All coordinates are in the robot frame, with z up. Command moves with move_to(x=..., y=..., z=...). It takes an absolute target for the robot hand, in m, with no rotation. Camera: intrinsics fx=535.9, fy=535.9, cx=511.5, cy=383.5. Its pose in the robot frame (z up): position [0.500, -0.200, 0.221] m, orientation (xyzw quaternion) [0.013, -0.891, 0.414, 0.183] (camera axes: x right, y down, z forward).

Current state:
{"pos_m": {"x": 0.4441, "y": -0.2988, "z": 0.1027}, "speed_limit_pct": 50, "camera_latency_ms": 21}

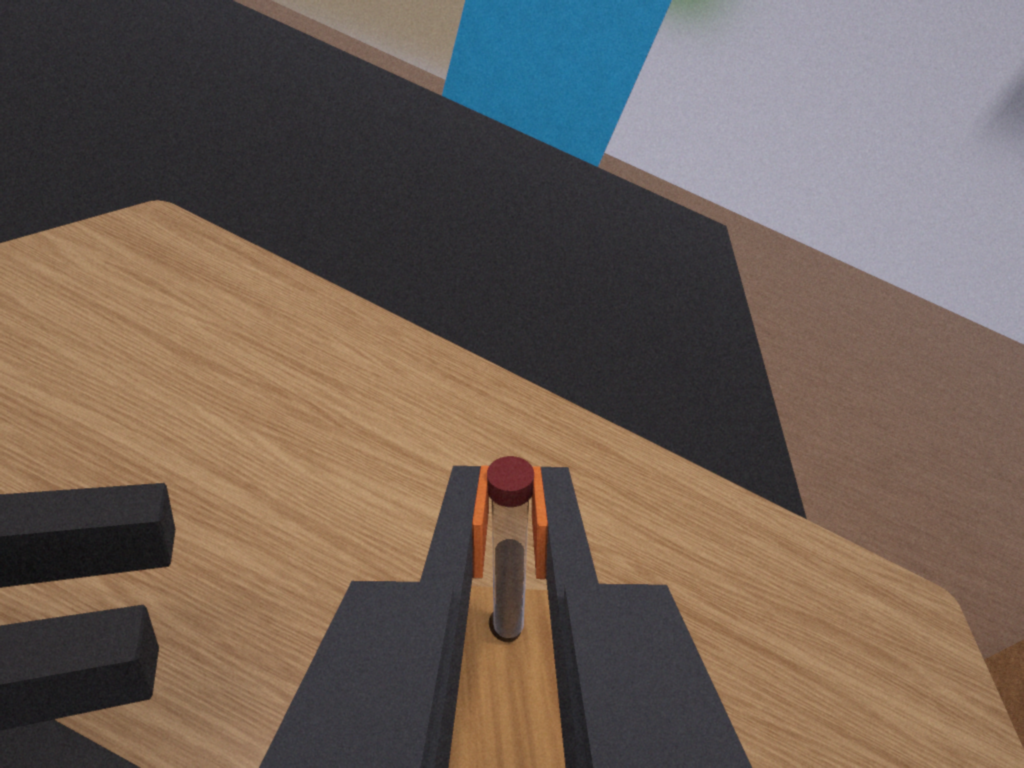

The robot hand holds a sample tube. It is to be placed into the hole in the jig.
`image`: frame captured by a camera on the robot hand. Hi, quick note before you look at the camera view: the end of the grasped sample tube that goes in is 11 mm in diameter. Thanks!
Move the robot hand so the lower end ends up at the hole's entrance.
move_to(x=0.4439, y=-0.3006, z=0.0988)
